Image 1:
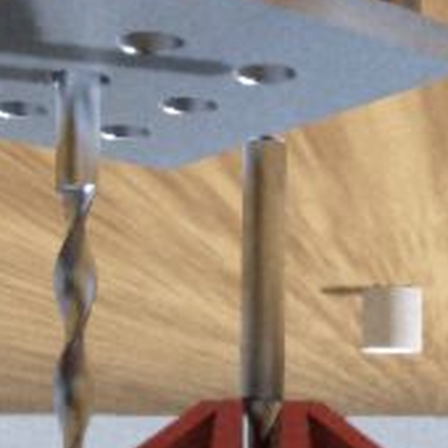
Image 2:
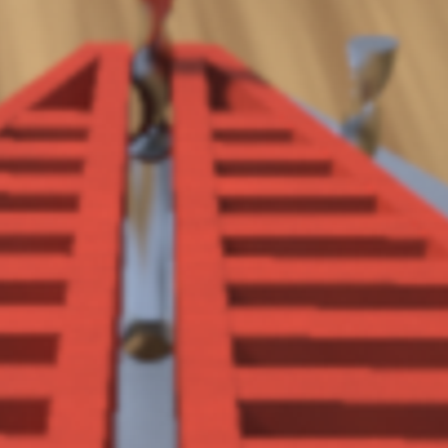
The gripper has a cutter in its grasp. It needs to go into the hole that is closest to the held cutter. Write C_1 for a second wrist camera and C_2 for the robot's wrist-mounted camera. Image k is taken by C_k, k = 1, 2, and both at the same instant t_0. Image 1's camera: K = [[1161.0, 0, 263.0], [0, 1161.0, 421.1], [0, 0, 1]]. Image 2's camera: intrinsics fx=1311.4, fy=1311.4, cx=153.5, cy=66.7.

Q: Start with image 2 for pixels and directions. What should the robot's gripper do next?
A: It's lined up and straight, so push it straight in.
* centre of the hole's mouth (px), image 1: (265, 74)
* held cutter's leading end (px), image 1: (264, 140)
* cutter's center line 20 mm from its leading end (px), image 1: (262, 326)
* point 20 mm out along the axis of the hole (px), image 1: (263, 259)
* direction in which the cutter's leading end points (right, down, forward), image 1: [0.01, -1.00, 0.03]
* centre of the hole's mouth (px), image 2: (149, 338)
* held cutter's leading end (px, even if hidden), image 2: (149, 304)
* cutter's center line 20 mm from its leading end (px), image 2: (150, 194)
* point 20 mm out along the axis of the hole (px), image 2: (150, 235)
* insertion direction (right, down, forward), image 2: [-0.01, 0.69, 0.72]
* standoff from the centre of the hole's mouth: 7.2 mm
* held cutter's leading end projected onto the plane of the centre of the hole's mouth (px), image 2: (149, 339)
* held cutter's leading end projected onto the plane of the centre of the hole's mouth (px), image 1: (265, 74)
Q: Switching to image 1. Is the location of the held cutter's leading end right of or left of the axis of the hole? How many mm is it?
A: 0.0 mm
